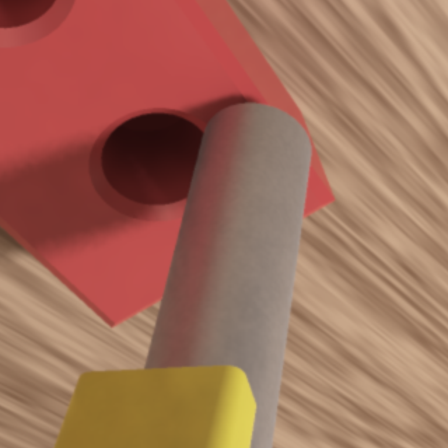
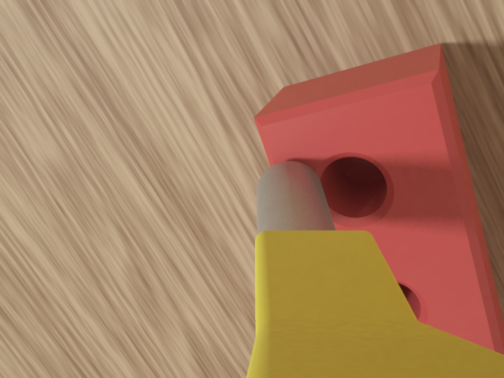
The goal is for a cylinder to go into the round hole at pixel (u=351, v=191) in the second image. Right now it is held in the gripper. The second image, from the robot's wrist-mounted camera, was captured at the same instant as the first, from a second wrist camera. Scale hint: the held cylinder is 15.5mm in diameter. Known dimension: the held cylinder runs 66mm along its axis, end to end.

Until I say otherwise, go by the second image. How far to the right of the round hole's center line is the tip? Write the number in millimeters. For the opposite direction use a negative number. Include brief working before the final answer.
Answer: Tip at (289,192), round hole at (351,191)
Gap along the axis ≈ 2.5 mm
Pushed straight in, it lands at (291,187)
Its miss has a component of 55.6 px to the left
Scale that way ≈ 4.26 px/mm
Offset = 55.6 / 4.26 = 13.1 mm
=> -13.1

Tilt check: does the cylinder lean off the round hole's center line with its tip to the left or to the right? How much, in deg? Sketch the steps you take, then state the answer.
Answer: Tip at (289,192)
10 mm back along its center line: (291,209)
If it were straight, that would be at (278,211)
The difference has a component of 11.8 px to the right
At about 4.55 px/mm, that's 11.8 / 4.55 = 2.6 mm
Its tail end leans asin(2.6 / 10) = 15° that way, so its tip points to the left
=> left, 15°

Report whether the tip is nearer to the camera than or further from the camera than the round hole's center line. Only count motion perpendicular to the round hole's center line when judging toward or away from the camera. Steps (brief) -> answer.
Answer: The second image: tip at (289,192), round hole at (351,191)
The first image: tip at (257,147), round hole at (159,167)
Let g be the gap along the axis, d the offset away from the second image's camera, and s the offset to the right in the second image
s ≈ -13.0 mm
In the second image it looks 5.0 mm out along the axis: 0.44 g + 0.89 d + 0.1 s = 5.0
In the first image it looks -1.0 mm out along the axis: 0.55 g - 0.82 d - 0.18 s = -1.0
Solving: g = 2.6 mm, d = 5.8 mm
=> further

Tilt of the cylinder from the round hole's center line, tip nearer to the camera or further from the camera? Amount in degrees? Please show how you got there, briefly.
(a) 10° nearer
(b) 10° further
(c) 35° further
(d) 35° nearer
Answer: Tip at (289,192)
10 mm back along its center line: (291,209)
If it were straight, that would be at (278,211)
The difference has a component of 6.6 px nearer to the camera
At about 3.9 px/mm, that's 6.6 / 3.9 = 1.7 mm
Its tail end leans asin(1.7 / 10) = 10° that way, so its tip points further from the camera
=> b
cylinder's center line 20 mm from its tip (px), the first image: (238,244)
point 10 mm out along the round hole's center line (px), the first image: (166,206)
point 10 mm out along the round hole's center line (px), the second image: (344,210)
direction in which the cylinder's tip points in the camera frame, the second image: [0.00, -0.37, 0.93]
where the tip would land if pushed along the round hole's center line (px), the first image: (254,137)
